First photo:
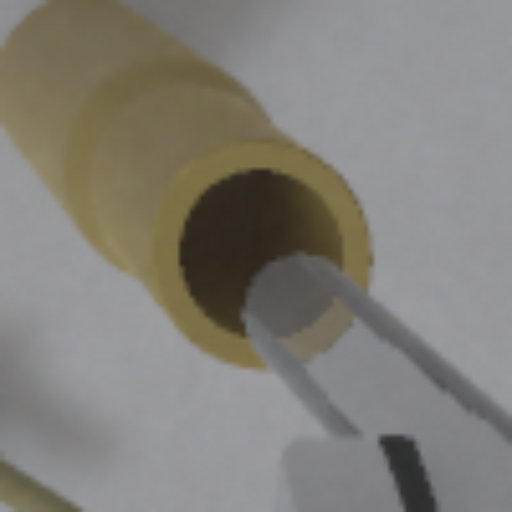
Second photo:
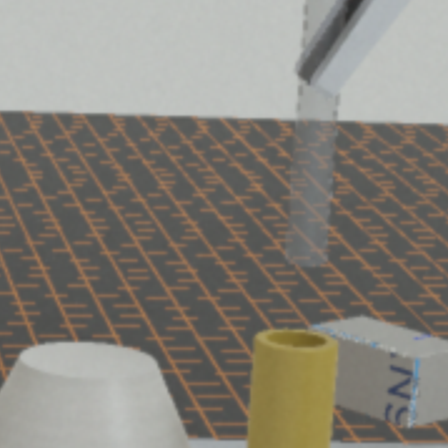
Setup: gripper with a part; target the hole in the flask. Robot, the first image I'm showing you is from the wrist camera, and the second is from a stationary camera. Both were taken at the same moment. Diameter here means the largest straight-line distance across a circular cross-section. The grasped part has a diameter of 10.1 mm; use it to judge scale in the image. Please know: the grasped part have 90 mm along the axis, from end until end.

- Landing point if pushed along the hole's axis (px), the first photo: (244, 258)
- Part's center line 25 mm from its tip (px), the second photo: (313, 162)
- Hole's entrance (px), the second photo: (296, 339)
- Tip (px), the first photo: (303, 315)

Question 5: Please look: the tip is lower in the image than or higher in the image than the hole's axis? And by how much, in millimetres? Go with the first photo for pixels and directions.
0.4 mm lower
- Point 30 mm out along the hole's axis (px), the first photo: (355, 343)
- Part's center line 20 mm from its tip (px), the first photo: (374, 385)
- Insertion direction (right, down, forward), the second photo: [-0.04, 0.97, 0.24]
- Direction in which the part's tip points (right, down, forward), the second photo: [-0.04, 0.97, 0.24]
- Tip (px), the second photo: (305, 262)
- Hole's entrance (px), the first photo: (261, 254)

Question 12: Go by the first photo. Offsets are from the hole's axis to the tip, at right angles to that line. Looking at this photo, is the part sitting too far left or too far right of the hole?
It's sitting too far left.

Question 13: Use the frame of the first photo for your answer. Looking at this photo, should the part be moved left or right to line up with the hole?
It should be moved right.
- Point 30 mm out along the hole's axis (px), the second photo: (305, 222)
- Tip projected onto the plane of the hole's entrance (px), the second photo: (299, 341)

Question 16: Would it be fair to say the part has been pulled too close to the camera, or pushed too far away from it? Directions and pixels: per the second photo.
pulled

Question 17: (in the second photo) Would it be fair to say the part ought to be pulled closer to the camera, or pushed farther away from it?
pushed
